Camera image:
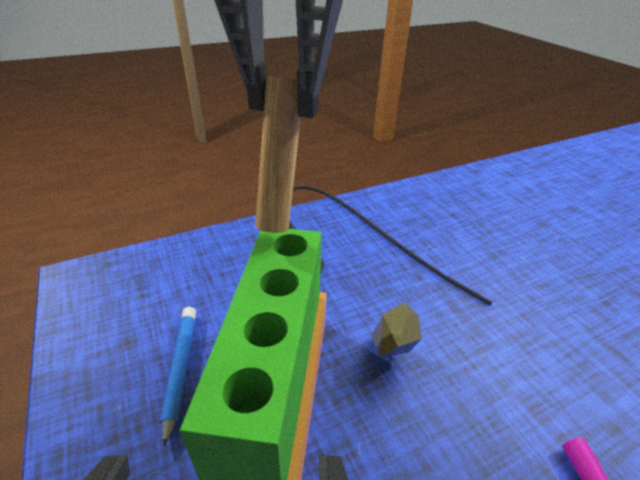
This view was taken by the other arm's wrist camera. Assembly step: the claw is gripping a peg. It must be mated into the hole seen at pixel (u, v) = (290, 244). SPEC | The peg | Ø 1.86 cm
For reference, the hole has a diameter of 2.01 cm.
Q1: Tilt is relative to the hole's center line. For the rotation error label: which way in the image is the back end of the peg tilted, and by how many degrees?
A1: Right, 8.0°
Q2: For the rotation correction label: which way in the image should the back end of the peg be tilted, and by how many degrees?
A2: Left, 8.0°
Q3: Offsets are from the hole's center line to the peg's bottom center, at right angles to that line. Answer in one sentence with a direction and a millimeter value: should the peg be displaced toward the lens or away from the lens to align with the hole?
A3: It should be displaced 4.4 mm toward the lens.
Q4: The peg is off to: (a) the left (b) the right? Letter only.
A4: a
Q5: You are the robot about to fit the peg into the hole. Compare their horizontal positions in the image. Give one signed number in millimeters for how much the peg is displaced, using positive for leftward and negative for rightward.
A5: +10.0 mm
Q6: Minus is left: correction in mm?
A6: 10.0 mm
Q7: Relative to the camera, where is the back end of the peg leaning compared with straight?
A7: Away from the camera
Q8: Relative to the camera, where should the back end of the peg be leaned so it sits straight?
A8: Toward the camera
